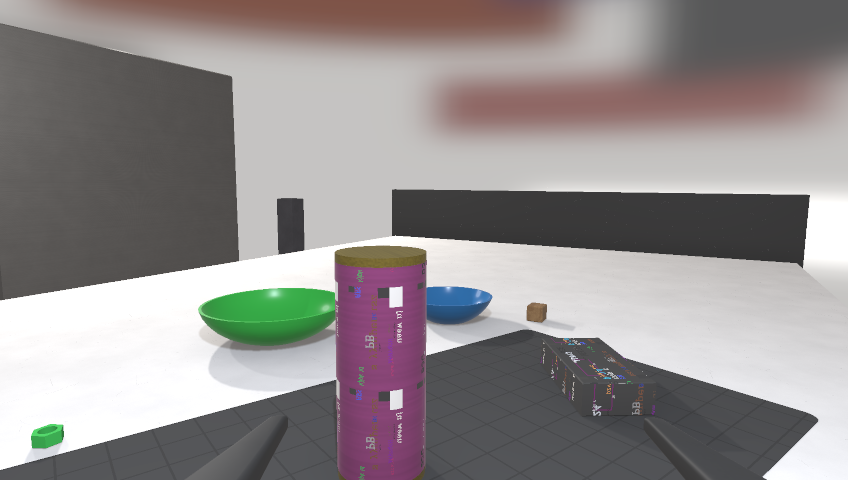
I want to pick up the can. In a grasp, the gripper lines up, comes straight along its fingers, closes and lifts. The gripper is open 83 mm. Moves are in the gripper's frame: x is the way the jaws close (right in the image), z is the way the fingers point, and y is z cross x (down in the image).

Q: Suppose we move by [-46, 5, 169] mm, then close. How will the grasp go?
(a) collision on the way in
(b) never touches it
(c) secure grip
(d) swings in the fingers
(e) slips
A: c
